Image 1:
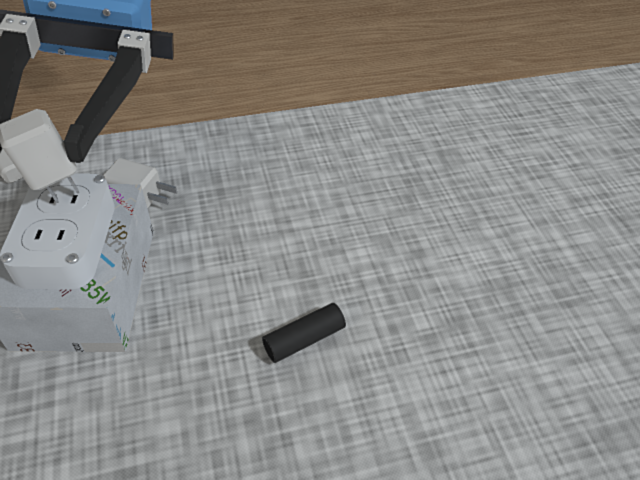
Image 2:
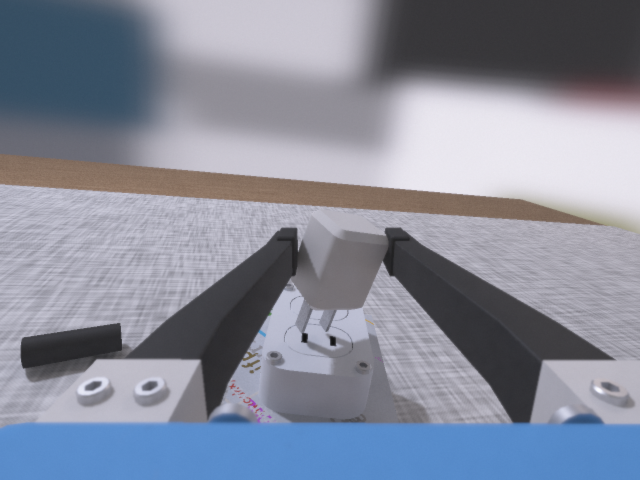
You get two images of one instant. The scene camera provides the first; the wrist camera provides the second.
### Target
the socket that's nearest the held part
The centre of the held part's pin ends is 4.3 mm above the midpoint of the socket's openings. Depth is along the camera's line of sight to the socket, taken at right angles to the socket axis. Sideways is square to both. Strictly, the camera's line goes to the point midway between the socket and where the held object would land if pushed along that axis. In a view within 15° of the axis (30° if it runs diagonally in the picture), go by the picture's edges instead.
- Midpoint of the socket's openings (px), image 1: (63, 199)
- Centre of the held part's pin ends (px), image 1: (67, 195)
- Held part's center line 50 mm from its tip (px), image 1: (24, 128)
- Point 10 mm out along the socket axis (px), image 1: (58, 187)
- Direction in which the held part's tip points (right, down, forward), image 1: [0.16, 0.68, 0.71]
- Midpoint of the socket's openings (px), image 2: (318, 339)
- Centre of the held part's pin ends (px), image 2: (311, 328)
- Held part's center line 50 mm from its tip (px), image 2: (350, 228)
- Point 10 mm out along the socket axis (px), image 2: (321, 319)
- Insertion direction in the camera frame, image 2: [-0.13, 0.94, 0.31]
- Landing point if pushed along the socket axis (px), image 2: (310, 336)
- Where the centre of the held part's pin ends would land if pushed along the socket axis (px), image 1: (69, 200)
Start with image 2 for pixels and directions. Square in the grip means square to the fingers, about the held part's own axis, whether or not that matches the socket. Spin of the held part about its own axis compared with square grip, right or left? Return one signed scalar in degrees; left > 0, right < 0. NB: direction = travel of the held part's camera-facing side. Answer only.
-28.8
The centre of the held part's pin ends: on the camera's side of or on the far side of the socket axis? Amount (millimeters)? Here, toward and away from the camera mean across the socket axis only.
Far side, 1.1 mm
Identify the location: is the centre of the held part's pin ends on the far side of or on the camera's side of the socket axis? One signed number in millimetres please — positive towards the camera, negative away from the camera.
-1.1
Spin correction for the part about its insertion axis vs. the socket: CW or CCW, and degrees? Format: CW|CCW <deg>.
CW 29.5
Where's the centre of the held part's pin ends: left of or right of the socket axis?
Left
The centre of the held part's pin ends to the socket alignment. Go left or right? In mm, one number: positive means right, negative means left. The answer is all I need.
3.9
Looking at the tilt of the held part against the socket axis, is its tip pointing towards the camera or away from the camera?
Away
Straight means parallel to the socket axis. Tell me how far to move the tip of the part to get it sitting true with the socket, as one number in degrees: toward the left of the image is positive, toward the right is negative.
-11.5°
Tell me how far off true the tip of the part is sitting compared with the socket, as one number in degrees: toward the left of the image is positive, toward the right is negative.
11.5°
